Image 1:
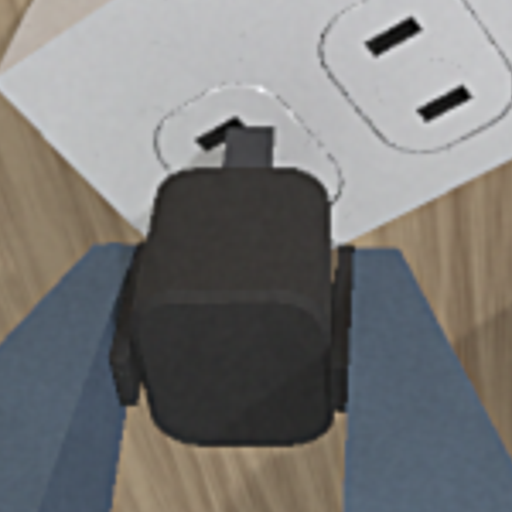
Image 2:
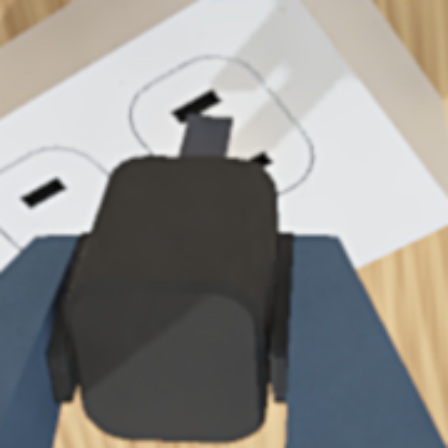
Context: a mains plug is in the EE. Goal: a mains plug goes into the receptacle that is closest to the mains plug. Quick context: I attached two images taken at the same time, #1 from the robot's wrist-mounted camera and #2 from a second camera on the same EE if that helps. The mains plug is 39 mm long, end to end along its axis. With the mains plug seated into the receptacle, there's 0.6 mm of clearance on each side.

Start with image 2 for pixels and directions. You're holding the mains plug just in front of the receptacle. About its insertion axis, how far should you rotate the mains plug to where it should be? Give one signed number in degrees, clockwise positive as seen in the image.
-33°

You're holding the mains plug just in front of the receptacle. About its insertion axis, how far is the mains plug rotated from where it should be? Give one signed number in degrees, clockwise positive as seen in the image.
+33°

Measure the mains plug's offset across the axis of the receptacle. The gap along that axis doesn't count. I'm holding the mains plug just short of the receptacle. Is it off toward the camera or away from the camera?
It's off away from the camera.

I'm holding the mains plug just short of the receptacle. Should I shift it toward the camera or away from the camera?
I should shift it toward the camera.

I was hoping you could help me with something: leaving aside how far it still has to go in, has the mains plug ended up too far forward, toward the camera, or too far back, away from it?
back

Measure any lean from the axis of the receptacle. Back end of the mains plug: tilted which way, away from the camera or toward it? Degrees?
Away from the camera, 2°

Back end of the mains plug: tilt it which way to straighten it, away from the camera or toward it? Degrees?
Toward the camera, 2°

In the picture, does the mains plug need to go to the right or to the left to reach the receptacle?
It needs to go to the right.

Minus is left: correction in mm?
1 mm

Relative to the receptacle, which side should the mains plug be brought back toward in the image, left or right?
Right
